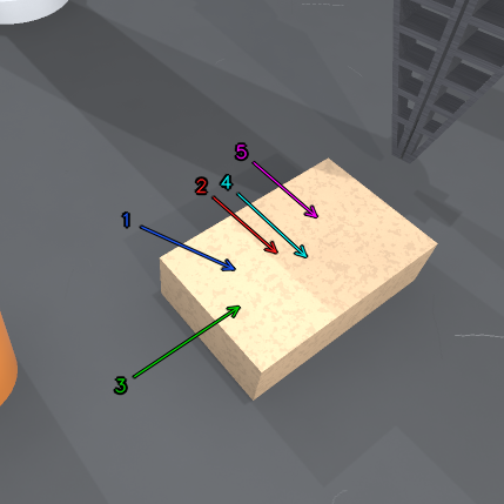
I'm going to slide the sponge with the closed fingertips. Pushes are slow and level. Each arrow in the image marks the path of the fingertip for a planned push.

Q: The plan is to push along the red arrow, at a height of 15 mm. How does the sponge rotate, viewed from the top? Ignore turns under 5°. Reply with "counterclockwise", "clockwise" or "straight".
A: straight
